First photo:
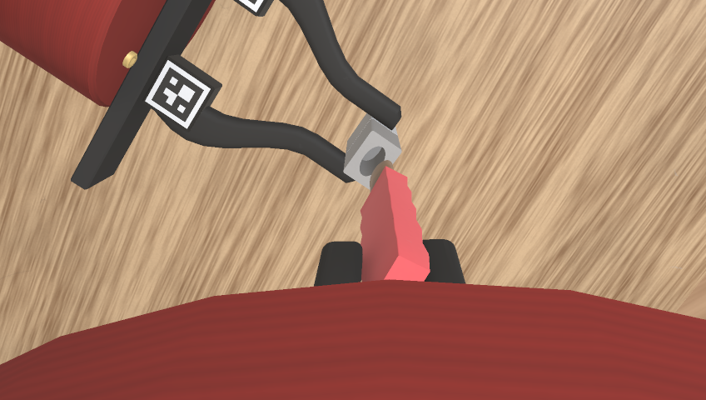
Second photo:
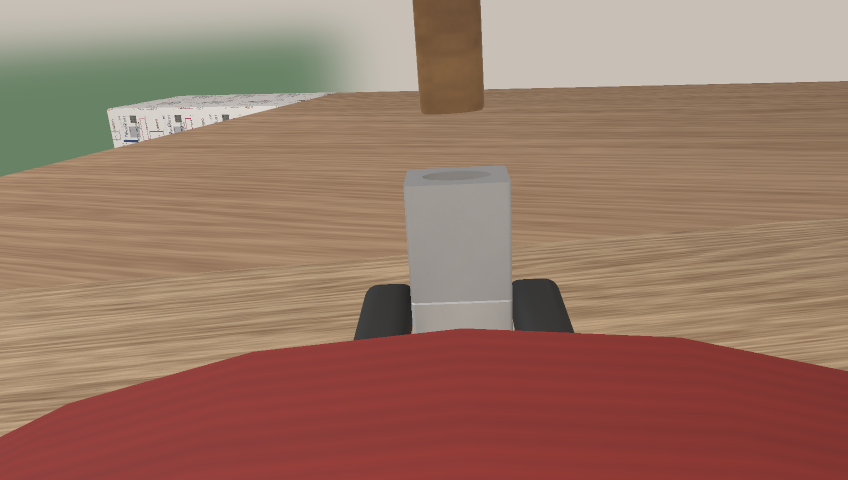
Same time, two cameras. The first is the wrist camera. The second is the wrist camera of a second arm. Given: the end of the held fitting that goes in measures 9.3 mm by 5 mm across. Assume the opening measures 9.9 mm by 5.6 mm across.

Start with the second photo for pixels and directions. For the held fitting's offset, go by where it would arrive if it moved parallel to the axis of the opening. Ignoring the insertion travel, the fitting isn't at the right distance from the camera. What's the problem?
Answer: It's too far from the camera.
